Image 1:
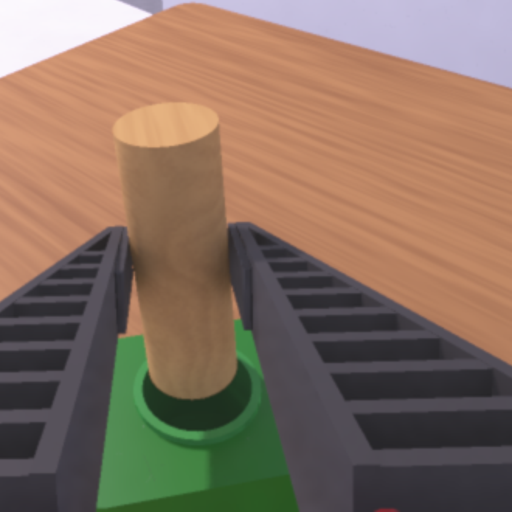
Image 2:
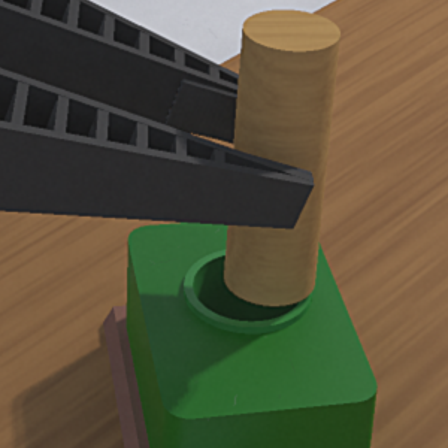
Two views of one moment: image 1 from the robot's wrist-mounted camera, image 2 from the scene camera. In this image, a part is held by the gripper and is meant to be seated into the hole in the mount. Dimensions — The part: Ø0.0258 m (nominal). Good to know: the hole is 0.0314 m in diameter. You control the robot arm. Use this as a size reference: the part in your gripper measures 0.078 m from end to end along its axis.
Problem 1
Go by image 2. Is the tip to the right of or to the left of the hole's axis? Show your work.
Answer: Tip at (269, 278), hole at (248, 286)
Gap along the axis ≈ 2.1 mm
Pushed straight in, it lands at (269, 284)
Its miss has a component of 20.6 px to the right
Scale that way ≈ 3.54 px/mm
Offset = 20.6 / 3.54 = 5.8 mm
So: right
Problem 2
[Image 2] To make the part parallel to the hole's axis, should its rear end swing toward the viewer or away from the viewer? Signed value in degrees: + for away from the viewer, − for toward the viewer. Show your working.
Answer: Tip at (269, 278)
50 mm back along its center line: (283, 122)
If it were straight, that would be at (280, 125)
The difference has a component of 3.7 px away from the viewer
At about 1.91 px/mm, that's 3.7 / 1.91 = 1.9 mm
Its rear end leans asin(1.9 / 50) = 2° that way, so its tip points toward the viewer
So: -2
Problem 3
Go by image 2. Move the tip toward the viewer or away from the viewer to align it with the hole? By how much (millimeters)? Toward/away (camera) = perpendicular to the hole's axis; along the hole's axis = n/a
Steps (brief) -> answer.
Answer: Image 2: tip at (269, 278), hole at (248, 286)
Image 1: tip at (192, 364), hole at (196, 385)
Let g be the gap along the axis, d the offset away from image 2's camera, and s the offset to the right in image 2
s ≈ 5.8 mm
In image 2 it looks 2.5 mm out along the axis: 0.8 g + 0.6 d - 0.01 s = 2.5
In image 1 it looks -0.8 mm across the axis (right is positive): -1.0 d + 0.09 s = -0.8
Solving: g = 2.2 mm, d = 1.3 mm
So: toward, 1.3 mm
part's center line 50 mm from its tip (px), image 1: (176, 219)
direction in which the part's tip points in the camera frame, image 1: [0.11, 0.90, 0.43]
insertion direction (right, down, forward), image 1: [0.07, 0.89, 0.44]
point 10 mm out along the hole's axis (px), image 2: (250, 256)
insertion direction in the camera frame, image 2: [-0.06, 0.91, 0.42]
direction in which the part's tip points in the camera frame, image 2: [-0.07, 0.92, 0.39]
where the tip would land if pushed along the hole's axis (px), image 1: (193, 369)
